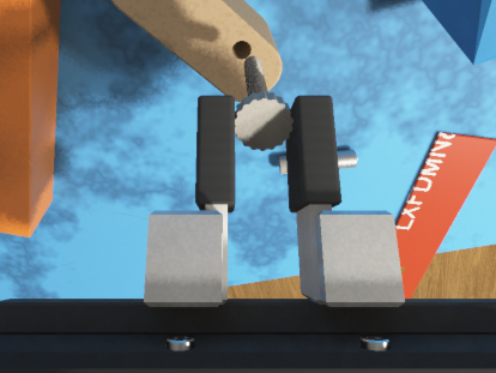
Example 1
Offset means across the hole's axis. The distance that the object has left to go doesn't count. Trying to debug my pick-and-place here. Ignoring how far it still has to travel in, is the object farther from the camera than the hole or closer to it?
Closer
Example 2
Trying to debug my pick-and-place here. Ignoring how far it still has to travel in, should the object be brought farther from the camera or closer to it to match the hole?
Farther
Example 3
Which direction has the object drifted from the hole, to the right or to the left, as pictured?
It has drifted to the right.
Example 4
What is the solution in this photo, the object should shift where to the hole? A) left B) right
A
